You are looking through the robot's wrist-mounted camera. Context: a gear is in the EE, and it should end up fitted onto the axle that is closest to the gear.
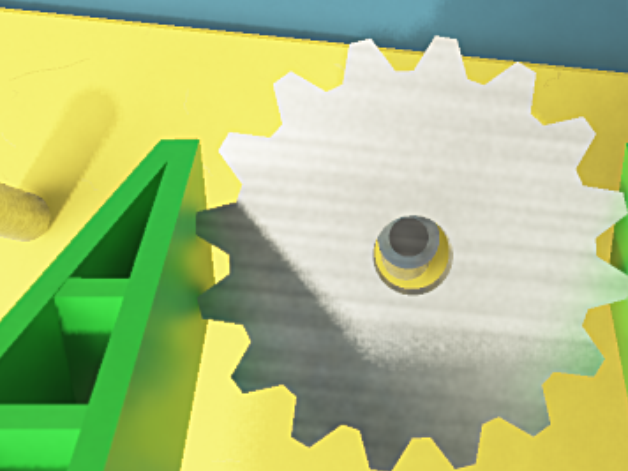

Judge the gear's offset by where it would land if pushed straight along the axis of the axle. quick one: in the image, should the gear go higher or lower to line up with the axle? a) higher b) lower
a

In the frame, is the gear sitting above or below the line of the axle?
Below

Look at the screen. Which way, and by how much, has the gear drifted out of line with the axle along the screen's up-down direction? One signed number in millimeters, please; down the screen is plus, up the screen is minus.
+2.0 mm

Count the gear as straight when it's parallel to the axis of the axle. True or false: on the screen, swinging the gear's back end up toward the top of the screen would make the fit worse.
False
